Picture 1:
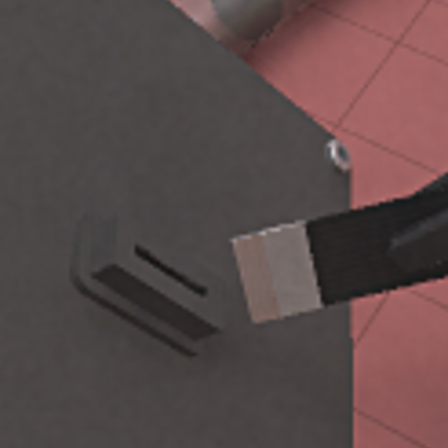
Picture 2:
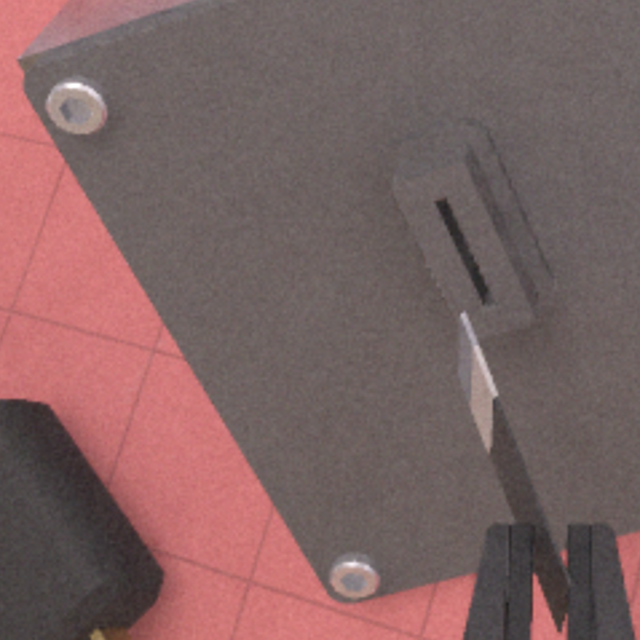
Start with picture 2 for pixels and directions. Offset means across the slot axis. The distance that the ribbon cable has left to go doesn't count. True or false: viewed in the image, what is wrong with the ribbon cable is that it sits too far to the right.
True

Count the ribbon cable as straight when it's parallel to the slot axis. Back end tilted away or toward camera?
away

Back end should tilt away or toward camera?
toward

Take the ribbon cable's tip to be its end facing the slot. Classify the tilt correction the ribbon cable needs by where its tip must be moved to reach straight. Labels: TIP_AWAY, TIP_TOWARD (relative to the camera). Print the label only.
TIP_AWAY

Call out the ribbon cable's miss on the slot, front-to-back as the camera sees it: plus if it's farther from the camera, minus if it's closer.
+5.8 mm

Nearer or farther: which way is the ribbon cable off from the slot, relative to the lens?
Farther

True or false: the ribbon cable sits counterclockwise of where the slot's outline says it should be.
False.

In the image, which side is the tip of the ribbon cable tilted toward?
Left

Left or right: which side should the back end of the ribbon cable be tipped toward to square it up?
Left

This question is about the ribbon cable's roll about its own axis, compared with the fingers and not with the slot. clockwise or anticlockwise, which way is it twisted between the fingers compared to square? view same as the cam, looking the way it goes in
clockwise
